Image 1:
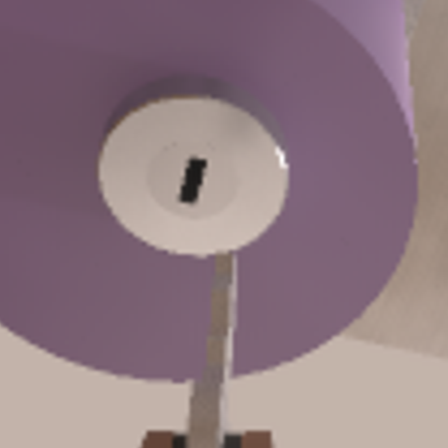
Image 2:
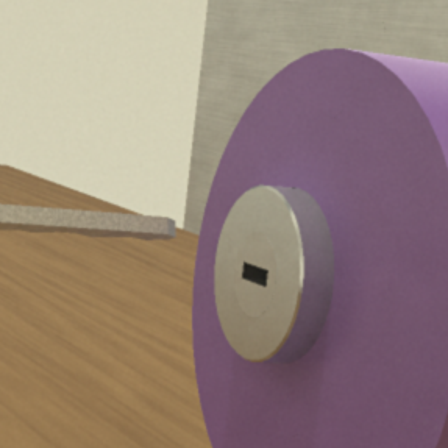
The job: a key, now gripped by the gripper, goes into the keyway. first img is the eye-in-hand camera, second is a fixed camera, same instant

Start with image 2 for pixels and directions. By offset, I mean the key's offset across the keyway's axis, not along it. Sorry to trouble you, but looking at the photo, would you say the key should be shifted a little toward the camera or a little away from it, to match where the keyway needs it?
away

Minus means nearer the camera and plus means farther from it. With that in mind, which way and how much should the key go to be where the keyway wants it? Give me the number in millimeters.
+1.4 mm
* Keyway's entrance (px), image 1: (192, 180)
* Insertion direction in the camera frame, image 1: [0.00, -0.68, 0.73]
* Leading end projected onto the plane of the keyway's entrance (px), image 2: (261, 235)

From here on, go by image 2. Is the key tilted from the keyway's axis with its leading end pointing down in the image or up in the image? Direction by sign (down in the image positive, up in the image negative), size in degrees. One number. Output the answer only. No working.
1

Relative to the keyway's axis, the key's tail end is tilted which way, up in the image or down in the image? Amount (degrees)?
Up, 1°
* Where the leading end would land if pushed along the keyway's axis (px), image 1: (233, 193)

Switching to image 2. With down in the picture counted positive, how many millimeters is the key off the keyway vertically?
-6.5 mm

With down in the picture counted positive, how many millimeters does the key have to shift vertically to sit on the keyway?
6.5 mm
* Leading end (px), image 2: (172, 230)
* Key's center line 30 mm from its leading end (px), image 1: (215, 396)
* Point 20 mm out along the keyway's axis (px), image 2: (150, 269)
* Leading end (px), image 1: (226, 257)
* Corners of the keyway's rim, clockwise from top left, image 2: (243, 261), (268, 270), (266, 287), (241, 278)
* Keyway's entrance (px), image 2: (255, 274)
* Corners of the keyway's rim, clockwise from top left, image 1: (189, 155), (207, 160), (195, 205), (177, 200)
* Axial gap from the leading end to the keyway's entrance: 17.0 mm
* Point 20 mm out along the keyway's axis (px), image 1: (181, 257)

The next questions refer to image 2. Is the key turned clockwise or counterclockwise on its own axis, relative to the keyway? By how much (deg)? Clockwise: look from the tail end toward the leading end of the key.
Counterclockwise, 16°

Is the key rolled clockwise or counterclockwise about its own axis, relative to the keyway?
Counterclockwise

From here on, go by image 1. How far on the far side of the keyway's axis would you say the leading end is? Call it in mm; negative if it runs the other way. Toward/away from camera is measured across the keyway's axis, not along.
1.3

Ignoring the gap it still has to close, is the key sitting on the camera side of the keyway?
No
